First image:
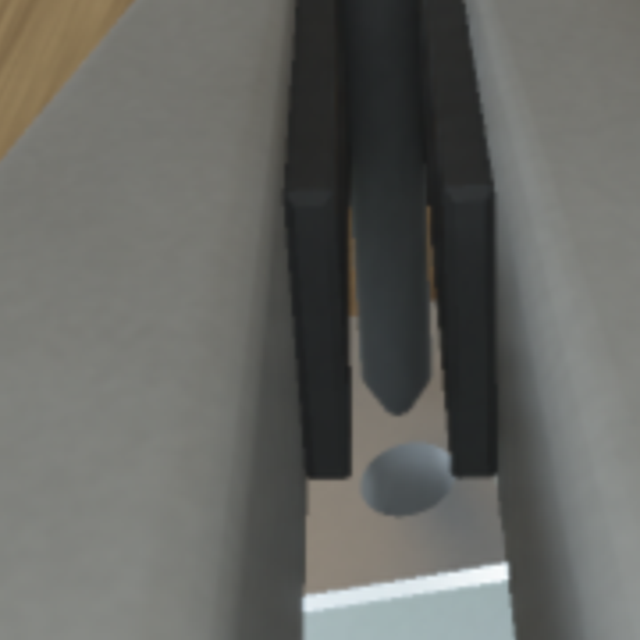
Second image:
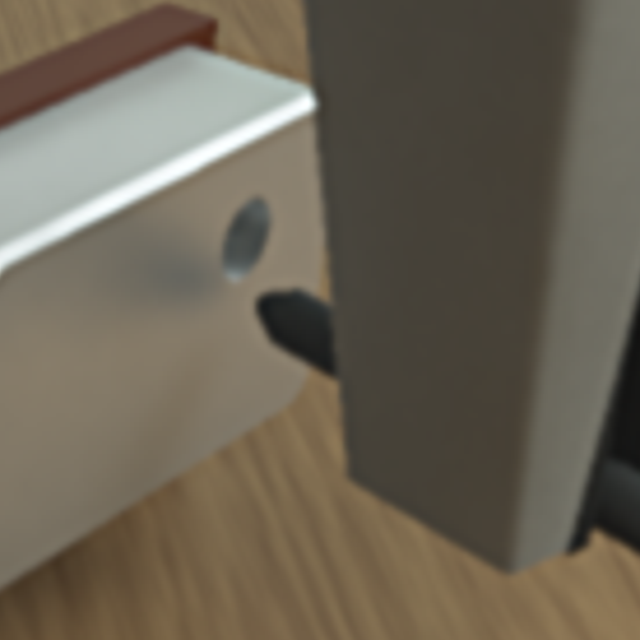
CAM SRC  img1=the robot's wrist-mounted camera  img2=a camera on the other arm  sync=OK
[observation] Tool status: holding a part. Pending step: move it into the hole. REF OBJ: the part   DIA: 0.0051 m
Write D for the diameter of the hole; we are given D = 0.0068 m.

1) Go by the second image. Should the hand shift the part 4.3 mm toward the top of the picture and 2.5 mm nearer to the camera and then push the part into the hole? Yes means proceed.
No. Swing the part's tail end 6° toward the top of the picture and 10° further from the camera, pivoting on its leading end. Then make that move, and push it straight in.
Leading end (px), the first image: [397, 405]
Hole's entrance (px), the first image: [407, 478]
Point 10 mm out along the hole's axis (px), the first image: [372, 369]
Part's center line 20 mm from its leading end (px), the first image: [387, 172]
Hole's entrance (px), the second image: [246, 238]
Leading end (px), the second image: [263, 303]
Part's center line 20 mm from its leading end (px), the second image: [441, 403]
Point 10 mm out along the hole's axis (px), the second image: [349, 278]
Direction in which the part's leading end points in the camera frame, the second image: [-0.66, -0.49, 0.57]
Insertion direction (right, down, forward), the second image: [-0.80, -0.40, 0.45]
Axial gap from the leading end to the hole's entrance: 2.2 mm
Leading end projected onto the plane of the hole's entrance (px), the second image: [241, 294]
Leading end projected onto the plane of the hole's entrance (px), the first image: [405, 428]
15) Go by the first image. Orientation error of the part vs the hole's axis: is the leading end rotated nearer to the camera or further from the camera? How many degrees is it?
2° further
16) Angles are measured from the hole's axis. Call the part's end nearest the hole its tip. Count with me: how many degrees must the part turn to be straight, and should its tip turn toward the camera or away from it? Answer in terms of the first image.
2 degrees, toward the camera.
